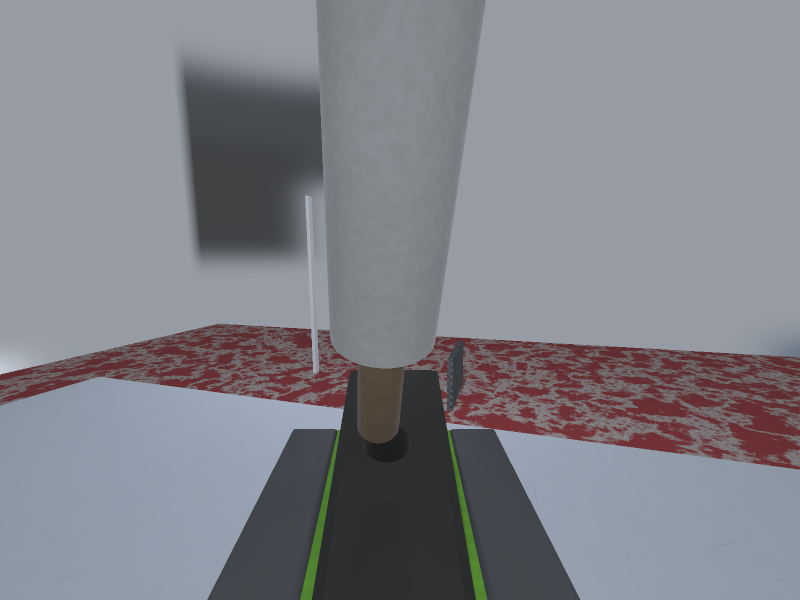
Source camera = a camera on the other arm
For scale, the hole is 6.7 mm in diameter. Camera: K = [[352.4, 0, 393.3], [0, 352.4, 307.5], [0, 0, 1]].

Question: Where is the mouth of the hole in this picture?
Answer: (387, 442)
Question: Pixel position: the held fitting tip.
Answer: (378, 426)
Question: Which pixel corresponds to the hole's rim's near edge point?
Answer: (387, 462)
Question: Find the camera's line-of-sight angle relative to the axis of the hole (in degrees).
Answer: 39.9°
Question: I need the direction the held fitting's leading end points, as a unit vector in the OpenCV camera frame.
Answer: [-0.06, 0.85, 0.52]
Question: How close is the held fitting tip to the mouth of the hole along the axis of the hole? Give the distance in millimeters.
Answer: 2 mm
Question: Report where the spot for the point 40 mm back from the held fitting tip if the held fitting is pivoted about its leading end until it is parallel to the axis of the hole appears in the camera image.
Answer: (368, 106)
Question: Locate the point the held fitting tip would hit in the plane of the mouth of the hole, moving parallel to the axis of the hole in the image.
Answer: (378, 437)
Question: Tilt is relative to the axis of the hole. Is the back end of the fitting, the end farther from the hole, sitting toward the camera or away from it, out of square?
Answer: Toward the camera
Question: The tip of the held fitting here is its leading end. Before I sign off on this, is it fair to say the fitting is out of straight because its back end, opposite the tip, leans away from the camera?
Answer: No
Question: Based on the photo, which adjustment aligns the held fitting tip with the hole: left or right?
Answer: Right
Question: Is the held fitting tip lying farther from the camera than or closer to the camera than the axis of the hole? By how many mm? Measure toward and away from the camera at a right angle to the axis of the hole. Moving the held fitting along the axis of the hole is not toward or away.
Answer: Farther, 1 mm
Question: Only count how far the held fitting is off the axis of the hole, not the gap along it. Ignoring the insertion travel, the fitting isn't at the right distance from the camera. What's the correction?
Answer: Bring it closer to the camera.
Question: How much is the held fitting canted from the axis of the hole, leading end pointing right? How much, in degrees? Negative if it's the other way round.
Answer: -3.3
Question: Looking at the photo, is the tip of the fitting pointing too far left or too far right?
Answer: It's pointing too far left.
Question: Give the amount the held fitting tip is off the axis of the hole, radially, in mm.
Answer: 2 mm
